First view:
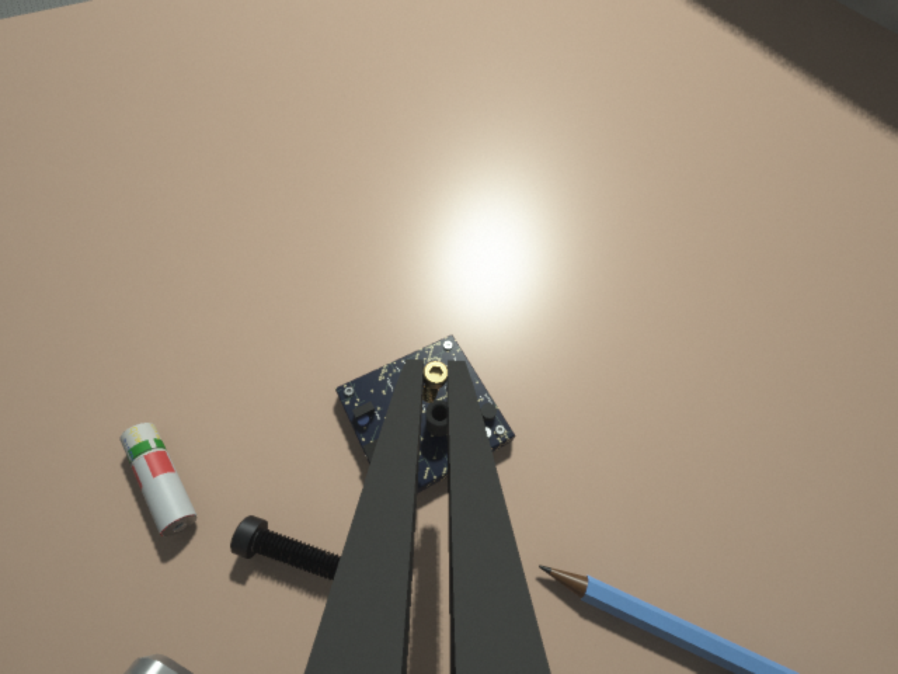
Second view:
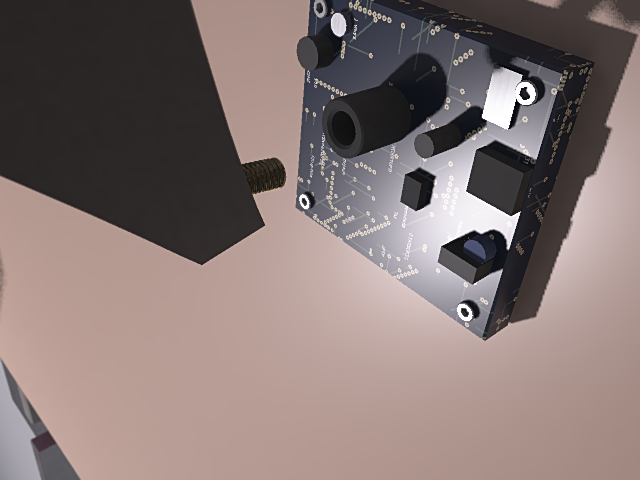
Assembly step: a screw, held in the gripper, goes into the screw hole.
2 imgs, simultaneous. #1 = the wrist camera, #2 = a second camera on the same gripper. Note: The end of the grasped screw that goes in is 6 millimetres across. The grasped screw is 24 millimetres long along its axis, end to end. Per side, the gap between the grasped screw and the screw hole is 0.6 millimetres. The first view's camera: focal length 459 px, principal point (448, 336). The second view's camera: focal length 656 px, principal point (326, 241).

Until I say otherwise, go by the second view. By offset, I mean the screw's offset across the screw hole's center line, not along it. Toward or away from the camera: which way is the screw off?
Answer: Toward the camera

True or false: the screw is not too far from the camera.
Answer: True

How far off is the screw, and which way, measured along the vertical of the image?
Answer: 4.2 mm toward the bottom

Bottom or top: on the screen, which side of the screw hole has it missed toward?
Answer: bottom

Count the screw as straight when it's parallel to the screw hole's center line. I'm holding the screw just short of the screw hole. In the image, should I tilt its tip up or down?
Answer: Up

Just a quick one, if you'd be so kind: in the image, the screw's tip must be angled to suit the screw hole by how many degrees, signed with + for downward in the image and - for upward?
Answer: -6.0°

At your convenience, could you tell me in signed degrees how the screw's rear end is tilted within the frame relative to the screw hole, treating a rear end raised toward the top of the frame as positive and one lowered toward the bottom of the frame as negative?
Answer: +6.0°
